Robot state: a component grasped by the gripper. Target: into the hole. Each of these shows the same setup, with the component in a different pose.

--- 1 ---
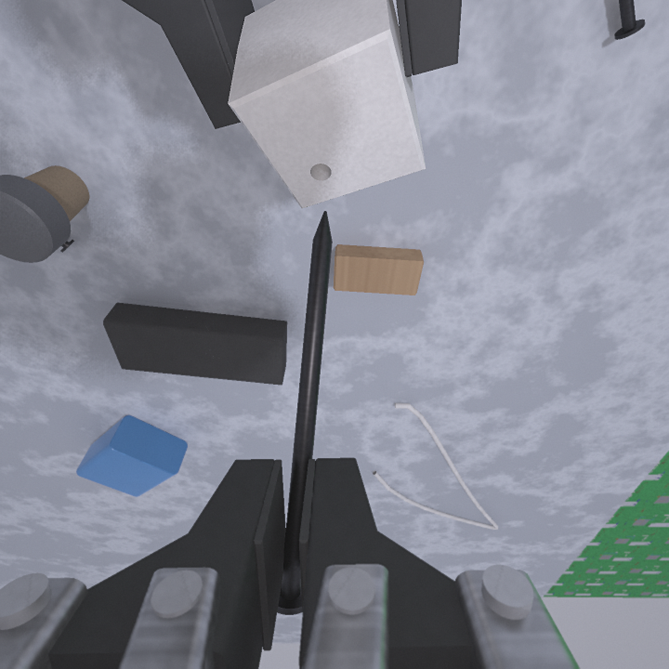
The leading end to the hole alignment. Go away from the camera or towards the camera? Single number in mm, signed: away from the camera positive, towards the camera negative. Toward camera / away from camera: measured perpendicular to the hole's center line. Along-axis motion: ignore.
-1.2
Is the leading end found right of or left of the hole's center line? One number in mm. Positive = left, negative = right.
-0.8
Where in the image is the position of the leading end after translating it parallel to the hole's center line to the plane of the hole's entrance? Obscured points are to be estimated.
(325, 177)
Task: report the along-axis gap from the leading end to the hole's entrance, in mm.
8.0 mm

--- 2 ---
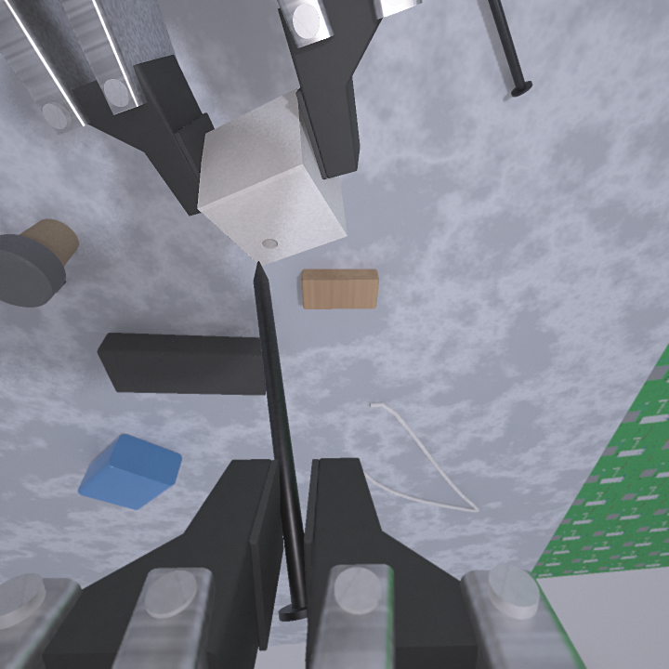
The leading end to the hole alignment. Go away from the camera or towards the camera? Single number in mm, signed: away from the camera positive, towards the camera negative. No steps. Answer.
2.9
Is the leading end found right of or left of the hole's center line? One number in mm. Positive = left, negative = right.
2.7
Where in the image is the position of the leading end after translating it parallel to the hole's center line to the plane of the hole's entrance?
(258, 235)
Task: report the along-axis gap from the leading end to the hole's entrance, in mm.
7.6 mm
